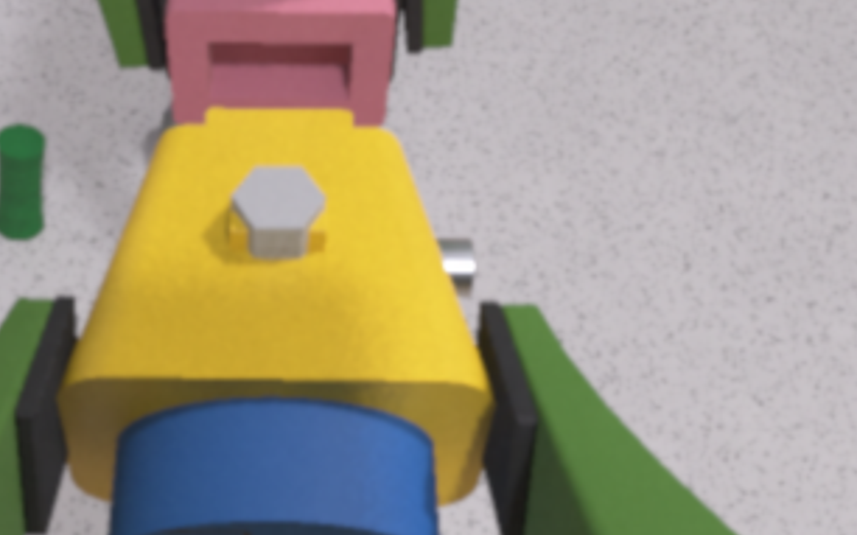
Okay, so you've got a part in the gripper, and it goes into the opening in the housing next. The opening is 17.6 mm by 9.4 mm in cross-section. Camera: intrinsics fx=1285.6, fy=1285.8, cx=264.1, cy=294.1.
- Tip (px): [279, 134]
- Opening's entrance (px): [279, 72]
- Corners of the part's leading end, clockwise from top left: [210, 108], [348, 110], [345, 158], [212, 157]
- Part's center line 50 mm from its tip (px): [274, 513]
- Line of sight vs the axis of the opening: 43°
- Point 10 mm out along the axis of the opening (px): [279, 130]
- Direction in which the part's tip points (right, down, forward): [0.02, -0.79, 0.61]
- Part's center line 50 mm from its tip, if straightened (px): [274, 513]
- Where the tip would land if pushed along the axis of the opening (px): [279, 72]
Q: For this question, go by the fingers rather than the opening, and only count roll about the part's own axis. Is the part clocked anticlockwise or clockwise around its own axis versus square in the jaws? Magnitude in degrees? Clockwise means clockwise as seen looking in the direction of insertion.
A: 0°
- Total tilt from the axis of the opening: 0°
